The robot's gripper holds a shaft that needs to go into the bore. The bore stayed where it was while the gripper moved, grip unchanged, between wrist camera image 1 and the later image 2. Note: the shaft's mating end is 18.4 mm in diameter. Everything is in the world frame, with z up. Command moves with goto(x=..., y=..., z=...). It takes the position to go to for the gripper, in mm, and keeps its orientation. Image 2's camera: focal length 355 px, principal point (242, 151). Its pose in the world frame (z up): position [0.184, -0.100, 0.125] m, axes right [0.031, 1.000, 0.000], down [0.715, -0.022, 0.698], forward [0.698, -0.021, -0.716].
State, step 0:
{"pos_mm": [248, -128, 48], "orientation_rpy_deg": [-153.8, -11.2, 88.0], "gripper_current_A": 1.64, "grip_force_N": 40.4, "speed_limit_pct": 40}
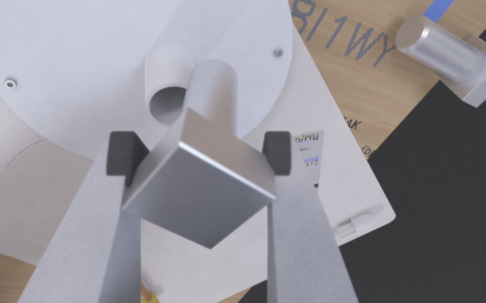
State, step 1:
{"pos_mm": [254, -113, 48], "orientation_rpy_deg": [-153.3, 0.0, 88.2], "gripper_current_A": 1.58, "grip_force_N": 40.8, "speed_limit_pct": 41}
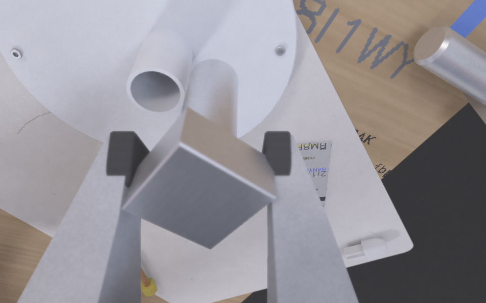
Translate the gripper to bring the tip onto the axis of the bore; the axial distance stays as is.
goto(x=260, y=-137, z=48)
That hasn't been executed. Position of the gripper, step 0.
[248, -128, 48]
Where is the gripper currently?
[254, -113, 48]
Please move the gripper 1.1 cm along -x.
goto(x=243, y=-113, z=48)
